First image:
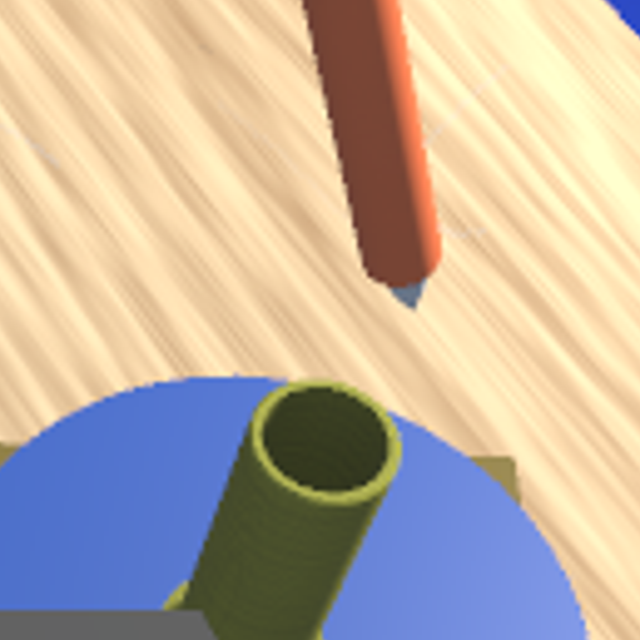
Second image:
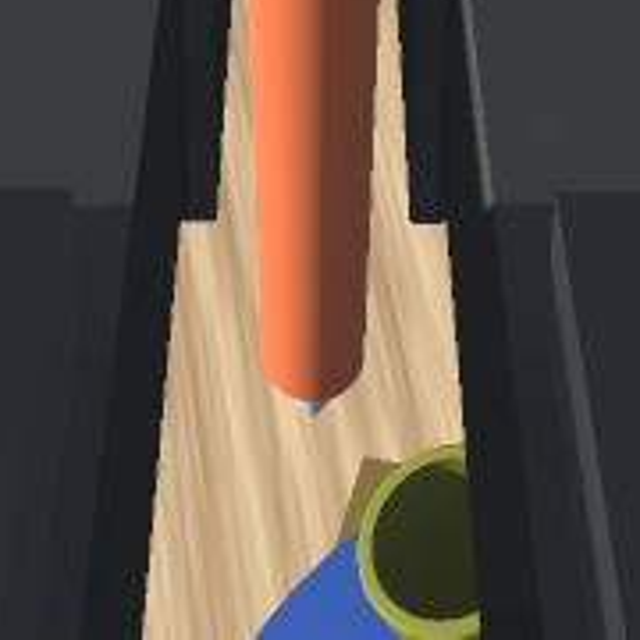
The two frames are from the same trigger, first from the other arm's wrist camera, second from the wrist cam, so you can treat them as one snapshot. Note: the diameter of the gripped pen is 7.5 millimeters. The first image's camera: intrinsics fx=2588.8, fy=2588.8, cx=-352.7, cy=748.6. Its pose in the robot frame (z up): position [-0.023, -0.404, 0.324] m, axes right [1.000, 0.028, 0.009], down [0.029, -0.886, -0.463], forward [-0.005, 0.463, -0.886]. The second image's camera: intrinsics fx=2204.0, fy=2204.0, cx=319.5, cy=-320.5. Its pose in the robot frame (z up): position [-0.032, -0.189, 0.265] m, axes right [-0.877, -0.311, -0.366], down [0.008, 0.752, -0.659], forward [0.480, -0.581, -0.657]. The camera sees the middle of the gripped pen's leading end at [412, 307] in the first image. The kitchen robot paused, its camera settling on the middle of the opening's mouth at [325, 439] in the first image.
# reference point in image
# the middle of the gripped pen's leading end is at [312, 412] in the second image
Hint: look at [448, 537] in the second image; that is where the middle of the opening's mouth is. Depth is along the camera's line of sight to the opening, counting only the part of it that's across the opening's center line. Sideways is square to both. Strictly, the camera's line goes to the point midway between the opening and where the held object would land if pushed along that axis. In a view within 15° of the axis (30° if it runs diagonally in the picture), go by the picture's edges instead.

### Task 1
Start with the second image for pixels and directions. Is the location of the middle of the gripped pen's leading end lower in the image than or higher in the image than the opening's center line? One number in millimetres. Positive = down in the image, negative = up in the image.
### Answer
-0.8
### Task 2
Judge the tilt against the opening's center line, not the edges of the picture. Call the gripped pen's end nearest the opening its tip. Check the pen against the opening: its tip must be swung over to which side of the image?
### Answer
Right
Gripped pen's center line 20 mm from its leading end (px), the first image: [389, 195]
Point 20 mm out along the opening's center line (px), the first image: [373, 325]
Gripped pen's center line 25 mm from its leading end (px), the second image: [313, 253]
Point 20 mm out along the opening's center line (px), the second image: [362, 431]
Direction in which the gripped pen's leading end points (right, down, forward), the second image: [0.00, 0.67, 0.74]
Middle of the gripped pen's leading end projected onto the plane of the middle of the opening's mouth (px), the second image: [413, 532]
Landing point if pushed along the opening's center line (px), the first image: [354, 438]
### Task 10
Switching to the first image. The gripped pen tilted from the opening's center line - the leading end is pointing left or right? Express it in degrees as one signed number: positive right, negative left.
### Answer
17.4
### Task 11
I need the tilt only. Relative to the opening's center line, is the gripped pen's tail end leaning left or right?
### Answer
Left
